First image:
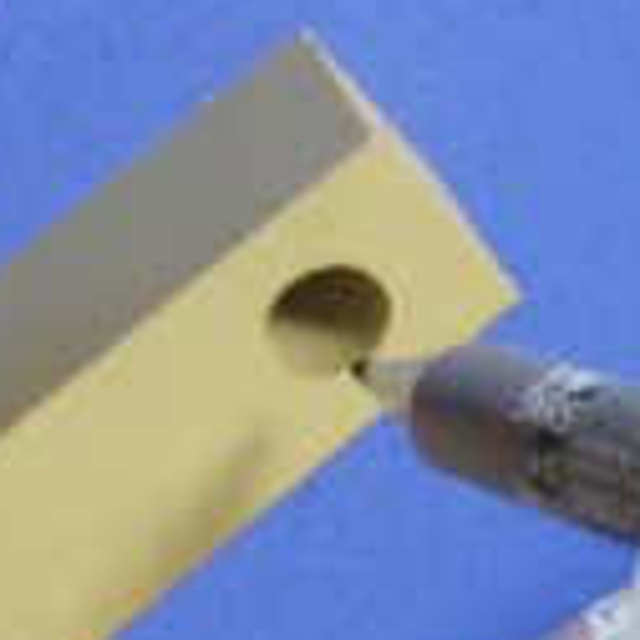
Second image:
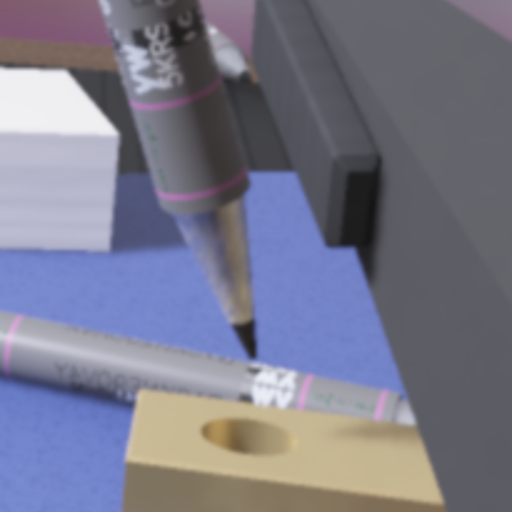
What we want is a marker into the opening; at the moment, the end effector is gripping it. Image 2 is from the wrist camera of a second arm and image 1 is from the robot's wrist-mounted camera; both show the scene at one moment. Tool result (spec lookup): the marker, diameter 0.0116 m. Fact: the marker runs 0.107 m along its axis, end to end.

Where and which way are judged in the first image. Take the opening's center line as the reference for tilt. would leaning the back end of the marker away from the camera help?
yes

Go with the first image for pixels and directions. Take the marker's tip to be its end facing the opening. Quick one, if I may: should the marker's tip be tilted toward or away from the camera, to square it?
Toward

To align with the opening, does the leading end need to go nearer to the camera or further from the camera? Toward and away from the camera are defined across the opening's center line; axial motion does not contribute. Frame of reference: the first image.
Further

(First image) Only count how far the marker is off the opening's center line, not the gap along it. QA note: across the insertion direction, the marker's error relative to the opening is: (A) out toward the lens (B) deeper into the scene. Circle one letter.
A

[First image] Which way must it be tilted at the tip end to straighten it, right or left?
right

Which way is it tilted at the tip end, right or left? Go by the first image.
left
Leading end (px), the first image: (354, 368)
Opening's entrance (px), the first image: (328, 322)
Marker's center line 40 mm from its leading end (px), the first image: (567, 440)
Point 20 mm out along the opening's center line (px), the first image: (383, 426)
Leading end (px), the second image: (253, 357)
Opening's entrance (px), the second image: (248, 436)
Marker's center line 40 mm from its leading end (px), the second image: (171, 74)
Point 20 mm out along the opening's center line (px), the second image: (263, 290)
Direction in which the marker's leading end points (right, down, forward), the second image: [0.31, 0.91, 0.26]
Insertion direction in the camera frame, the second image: [-0.05, 0.98, 0.20]
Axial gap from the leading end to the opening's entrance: 11.2 mm
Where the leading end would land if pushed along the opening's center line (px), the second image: (245, 439)
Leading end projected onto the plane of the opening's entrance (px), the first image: (325, 312)
